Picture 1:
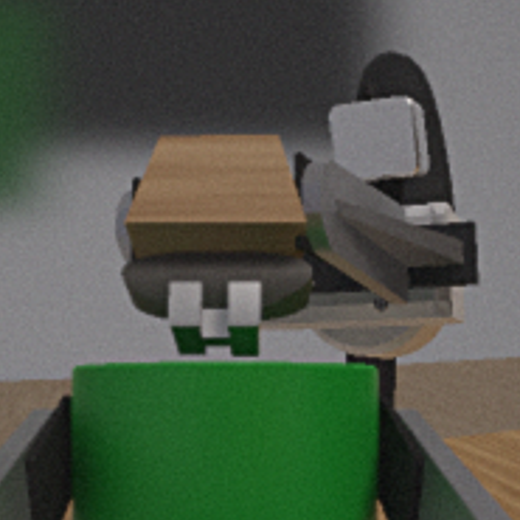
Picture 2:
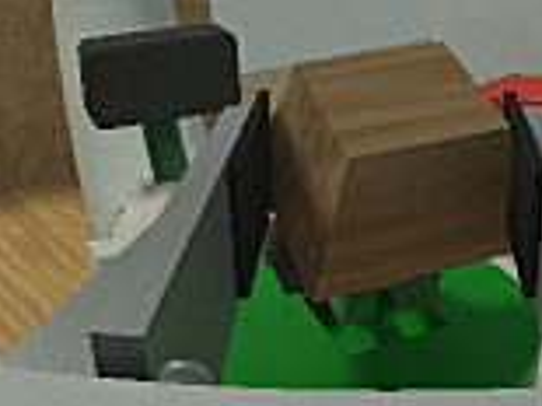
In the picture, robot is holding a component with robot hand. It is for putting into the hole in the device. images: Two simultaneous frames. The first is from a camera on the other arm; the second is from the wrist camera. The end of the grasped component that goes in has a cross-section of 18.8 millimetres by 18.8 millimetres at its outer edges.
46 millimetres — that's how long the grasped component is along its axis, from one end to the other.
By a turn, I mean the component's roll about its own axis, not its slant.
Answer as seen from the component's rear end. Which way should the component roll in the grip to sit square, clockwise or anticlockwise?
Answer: clockwise
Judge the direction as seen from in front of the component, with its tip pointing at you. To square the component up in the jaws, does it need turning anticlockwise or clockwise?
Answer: anticlockwise
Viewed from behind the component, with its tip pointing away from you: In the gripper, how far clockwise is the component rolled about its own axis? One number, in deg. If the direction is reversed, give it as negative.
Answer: -23
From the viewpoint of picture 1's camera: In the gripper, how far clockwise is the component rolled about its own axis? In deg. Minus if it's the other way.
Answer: 23
